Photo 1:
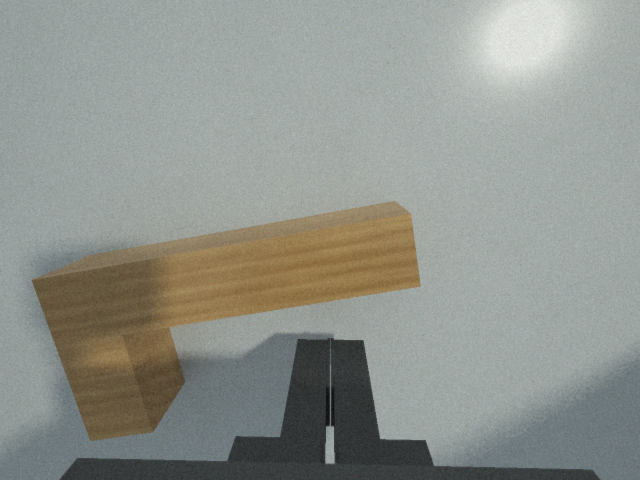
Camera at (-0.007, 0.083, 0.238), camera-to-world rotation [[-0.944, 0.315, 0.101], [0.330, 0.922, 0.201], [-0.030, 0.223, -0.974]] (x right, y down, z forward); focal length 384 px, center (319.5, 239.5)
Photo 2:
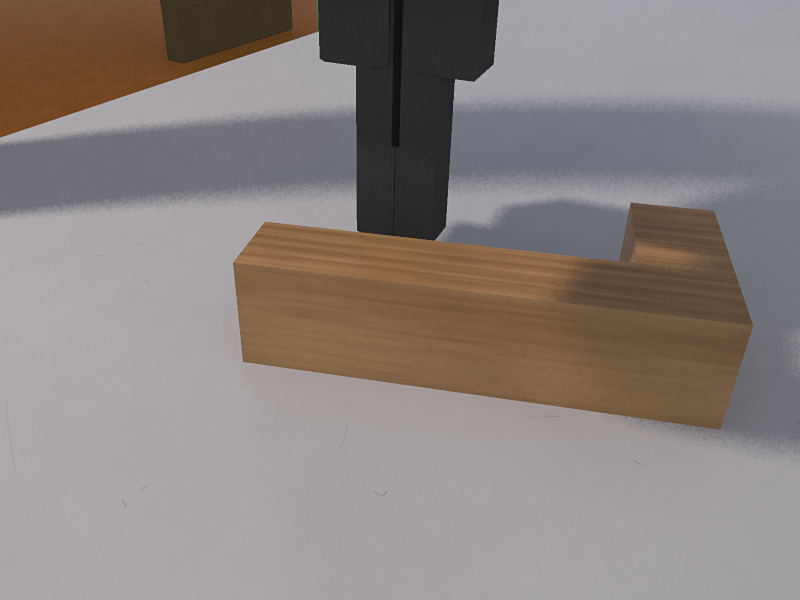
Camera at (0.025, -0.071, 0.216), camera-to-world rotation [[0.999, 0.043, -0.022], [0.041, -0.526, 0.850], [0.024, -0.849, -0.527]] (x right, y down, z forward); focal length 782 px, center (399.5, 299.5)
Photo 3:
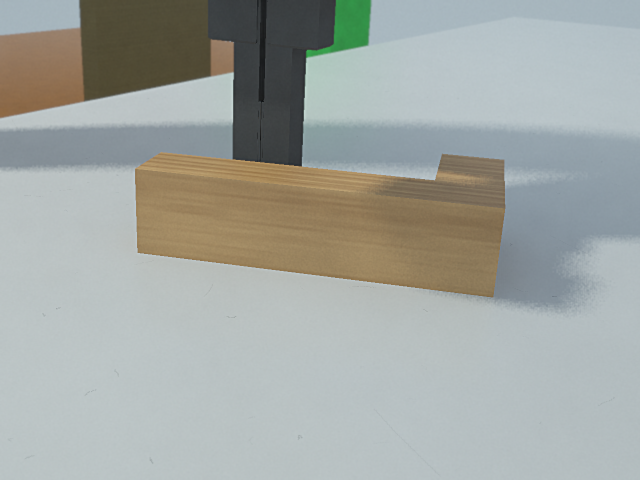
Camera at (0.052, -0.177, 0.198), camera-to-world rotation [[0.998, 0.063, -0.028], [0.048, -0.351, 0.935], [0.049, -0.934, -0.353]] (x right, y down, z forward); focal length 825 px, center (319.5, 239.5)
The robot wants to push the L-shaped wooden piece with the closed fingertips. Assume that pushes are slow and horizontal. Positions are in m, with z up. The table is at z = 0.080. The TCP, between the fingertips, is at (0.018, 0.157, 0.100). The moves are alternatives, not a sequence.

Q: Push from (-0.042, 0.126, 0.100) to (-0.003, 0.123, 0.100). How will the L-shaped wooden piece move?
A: It slides along with almost no turn.

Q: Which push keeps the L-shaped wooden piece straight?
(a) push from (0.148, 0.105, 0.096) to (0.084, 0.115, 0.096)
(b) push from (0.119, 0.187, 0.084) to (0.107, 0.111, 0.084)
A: (a)

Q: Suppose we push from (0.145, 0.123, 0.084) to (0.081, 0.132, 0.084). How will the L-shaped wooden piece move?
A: It slides, and turns counterclockwise by about 10° (seen from above).

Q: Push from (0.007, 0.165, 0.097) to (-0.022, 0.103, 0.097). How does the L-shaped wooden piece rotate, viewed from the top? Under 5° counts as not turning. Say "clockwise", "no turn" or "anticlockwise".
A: anticlockwise

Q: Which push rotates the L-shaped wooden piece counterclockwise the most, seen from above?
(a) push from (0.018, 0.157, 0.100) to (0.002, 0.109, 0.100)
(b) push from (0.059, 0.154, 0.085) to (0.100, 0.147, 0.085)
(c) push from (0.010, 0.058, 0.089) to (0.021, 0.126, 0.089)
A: (a)

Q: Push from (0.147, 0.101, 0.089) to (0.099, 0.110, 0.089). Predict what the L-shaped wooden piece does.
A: It slides along with almost no turn.

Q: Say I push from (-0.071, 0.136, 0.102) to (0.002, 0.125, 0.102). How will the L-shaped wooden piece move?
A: It slides along with almost no turn.

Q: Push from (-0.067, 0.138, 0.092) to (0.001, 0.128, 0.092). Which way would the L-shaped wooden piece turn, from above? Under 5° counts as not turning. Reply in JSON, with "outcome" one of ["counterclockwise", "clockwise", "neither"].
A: {"outcome": "neither"}

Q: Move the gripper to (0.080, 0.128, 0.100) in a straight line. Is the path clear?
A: No

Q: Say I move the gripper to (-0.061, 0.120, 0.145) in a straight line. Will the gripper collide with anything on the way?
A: No
